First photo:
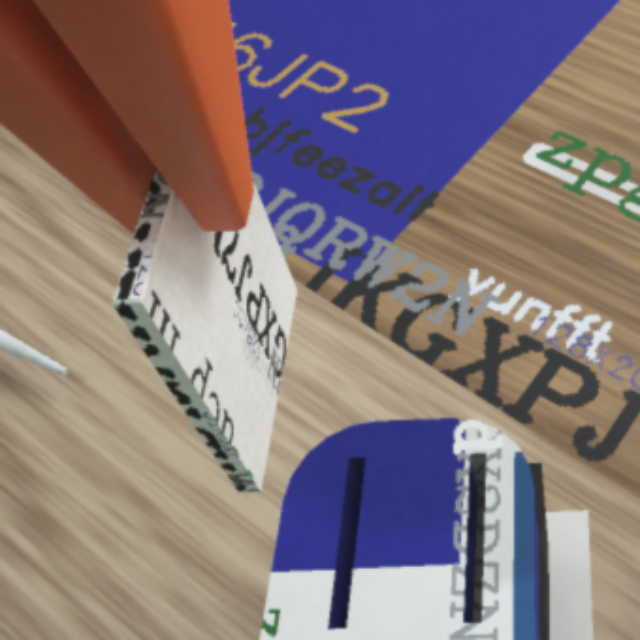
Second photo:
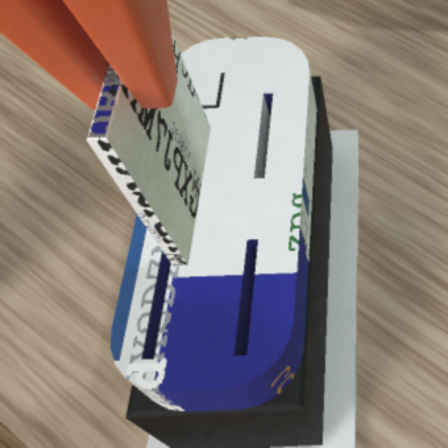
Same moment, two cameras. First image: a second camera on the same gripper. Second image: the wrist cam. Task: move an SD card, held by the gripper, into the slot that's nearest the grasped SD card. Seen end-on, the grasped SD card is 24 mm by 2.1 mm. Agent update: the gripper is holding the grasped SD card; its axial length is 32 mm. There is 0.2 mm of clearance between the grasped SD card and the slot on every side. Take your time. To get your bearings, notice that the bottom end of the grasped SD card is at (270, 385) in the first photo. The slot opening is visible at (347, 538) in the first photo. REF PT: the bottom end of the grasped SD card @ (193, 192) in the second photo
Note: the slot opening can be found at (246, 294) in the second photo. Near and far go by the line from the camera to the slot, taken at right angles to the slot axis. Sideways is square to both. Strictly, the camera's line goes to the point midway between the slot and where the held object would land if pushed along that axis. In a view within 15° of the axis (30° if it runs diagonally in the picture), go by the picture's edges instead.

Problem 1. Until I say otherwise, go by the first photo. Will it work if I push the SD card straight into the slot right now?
Yes. It's lined up and straight, so push it straight in.
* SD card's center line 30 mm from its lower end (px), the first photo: (173, 193)
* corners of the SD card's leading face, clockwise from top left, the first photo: (278, 291), (297, 291), (261, 492), (239, 493)
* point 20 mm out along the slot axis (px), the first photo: (315, 474)
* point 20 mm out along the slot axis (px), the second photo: (224, 252)
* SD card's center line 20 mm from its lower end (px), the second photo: (153, 114)
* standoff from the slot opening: 4.12 cm
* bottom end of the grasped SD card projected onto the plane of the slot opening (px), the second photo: (246, 294)
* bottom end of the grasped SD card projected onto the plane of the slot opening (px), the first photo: (347, 538)
